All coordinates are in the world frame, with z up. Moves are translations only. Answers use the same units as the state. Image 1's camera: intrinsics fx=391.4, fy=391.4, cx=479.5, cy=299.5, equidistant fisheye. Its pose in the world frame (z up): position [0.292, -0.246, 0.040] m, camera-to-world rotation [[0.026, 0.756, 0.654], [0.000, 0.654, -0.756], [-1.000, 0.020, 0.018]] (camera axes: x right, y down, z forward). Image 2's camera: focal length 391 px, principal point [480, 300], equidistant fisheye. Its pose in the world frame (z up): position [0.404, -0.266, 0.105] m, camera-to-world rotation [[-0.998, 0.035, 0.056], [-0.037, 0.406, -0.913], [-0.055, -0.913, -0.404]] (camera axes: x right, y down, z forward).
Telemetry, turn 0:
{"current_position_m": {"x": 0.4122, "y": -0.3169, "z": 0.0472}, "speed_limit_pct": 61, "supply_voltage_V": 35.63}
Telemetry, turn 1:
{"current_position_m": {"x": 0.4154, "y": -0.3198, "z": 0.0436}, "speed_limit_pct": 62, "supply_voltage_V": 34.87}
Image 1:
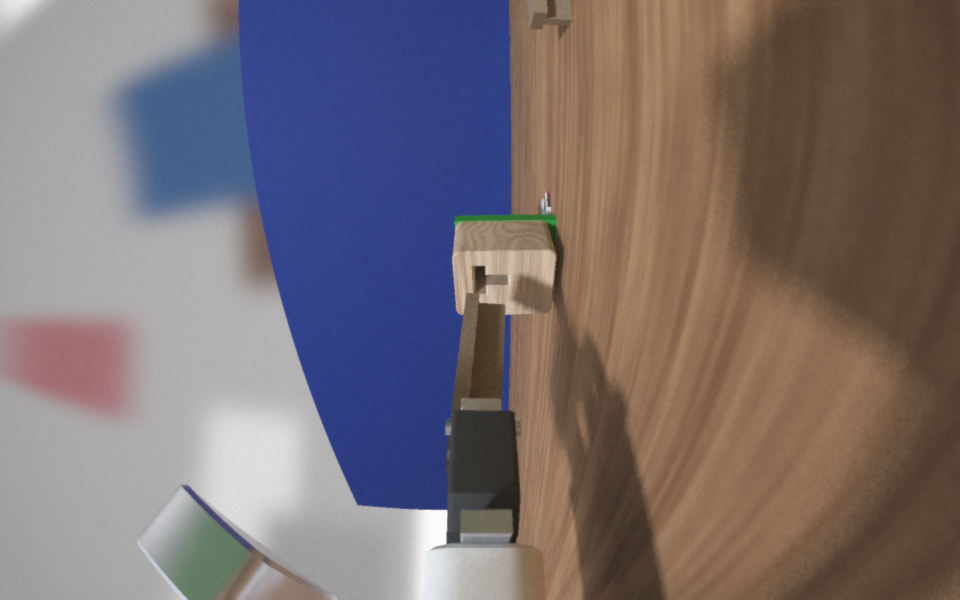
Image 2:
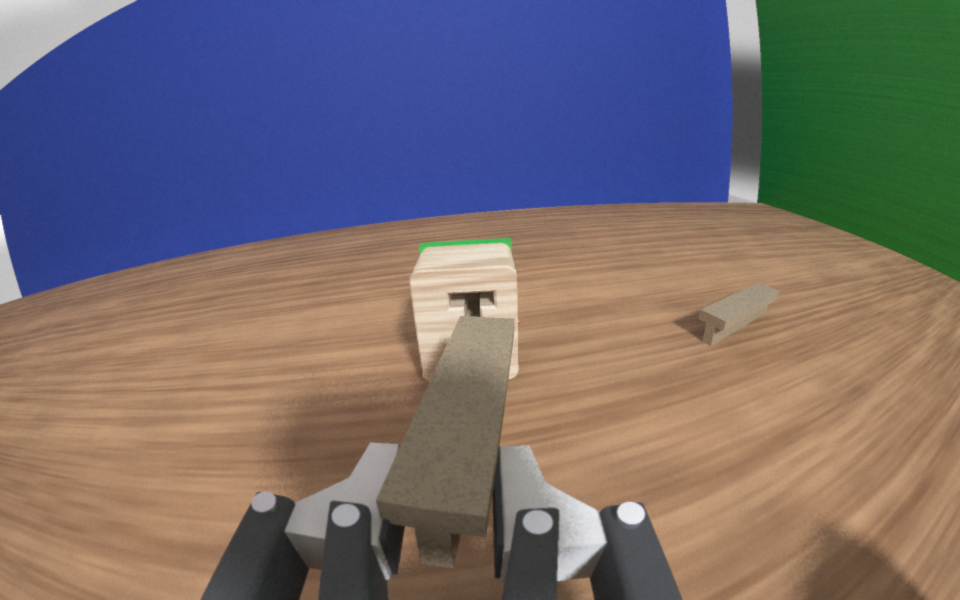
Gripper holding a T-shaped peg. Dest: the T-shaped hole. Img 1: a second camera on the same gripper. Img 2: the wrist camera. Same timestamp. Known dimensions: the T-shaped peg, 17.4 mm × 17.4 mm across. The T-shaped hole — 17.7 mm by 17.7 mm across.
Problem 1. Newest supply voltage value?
34.87 V
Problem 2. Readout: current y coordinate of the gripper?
-0.3198 m
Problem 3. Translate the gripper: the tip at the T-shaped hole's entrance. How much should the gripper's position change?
{"x": 0.0065, "y": -0.0274, "z": -0.0031}
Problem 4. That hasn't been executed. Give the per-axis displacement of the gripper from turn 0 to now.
{"x": 0.0032, "y": -0.0029, "z": -0.0036}
